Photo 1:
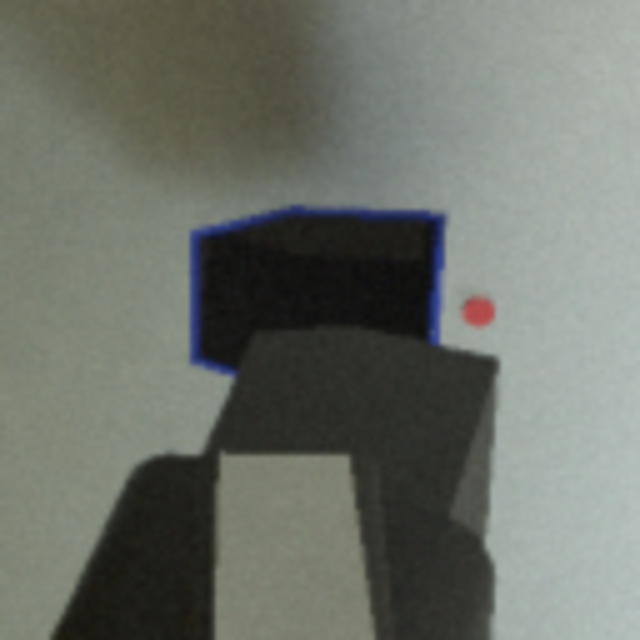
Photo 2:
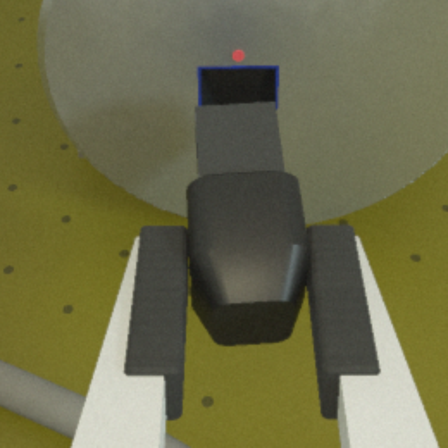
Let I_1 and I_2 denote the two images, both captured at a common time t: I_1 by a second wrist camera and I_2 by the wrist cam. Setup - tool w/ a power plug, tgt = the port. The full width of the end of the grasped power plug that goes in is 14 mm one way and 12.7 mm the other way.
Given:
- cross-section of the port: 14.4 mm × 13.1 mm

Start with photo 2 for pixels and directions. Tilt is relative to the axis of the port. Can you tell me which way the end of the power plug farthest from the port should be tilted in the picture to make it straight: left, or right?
Left
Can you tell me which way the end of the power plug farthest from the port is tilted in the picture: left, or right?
Right
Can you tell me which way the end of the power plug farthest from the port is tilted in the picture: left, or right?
Right
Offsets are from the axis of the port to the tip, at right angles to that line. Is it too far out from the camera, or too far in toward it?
Too far in toward the camera, 3.5 mm.
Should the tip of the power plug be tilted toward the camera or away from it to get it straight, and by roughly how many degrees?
Away from the camera, 15°
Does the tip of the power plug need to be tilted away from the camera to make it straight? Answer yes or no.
yes
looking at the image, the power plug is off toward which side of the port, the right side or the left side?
the left side
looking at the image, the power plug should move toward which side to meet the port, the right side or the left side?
the right side
